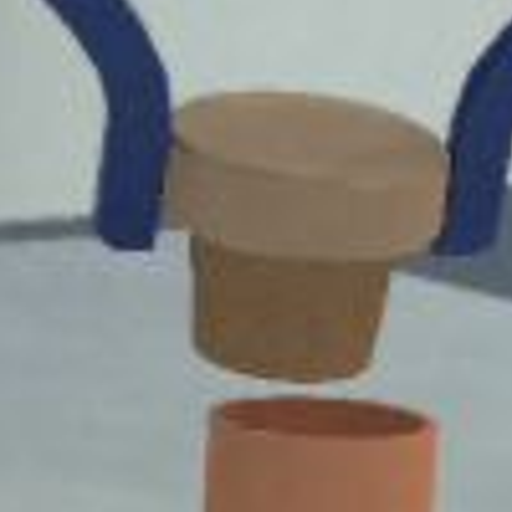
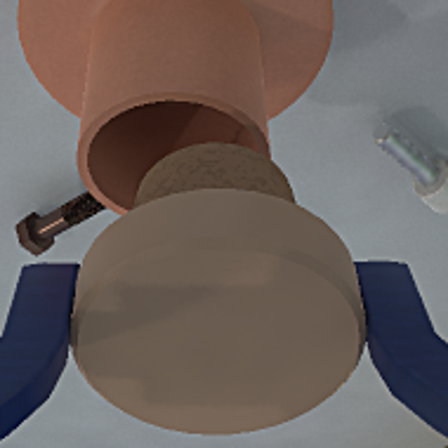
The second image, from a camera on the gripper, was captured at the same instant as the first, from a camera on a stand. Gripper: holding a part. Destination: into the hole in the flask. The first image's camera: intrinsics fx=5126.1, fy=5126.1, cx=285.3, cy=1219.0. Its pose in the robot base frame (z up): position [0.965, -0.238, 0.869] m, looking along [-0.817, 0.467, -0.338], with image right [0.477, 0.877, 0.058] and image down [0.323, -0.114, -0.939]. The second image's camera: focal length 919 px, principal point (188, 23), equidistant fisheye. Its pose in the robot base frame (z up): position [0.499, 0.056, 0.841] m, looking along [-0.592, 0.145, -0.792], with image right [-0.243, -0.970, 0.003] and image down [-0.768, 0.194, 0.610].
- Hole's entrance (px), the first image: (323, 417)
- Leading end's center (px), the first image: (281, 350)
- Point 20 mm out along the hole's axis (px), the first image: (333, 259)
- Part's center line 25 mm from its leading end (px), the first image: (303, 159)
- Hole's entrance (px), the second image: (173, 164)
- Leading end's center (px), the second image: (214, 206)
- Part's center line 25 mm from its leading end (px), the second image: (218, 333)
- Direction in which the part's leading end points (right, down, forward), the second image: [0.01, -0.47, 0.88]
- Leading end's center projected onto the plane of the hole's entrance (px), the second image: (213, 165)
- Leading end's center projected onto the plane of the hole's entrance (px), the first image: (277, 416)

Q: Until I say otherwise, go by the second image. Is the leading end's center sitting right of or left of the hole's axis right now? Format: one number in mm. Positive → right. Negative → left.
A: 6.0

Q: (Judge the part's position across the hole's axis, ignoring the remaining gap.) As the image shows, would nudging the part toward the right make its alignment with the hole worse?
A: Yes

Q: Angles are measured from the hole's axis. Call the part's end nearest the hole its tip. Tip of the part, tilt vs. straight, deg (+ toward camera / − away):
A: -10°

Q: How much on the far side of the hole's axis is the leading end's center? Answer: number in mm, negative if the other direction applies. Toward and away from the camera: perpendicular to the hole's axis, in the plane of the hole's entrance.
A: 0.2

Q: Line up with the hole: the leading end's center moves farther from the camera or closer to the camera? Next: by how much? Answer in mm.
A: Closer, 0.2 mm

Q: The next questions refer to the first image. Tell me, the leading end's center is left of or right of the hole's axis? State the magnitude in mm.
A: Left, 5.8 mm

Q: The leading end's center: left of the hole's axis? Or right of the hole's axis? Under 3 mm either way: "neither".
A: Left
